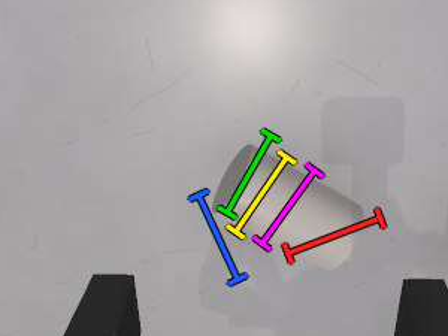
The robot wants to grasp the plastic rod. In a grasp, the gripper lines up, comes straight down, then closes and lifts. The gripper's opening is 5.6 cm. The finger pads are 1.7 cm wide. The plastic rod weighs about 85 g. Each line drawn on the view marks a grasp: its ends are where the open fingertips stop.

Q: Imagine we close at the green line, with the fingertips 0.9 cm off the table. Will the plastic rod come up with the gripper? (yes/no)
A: yes
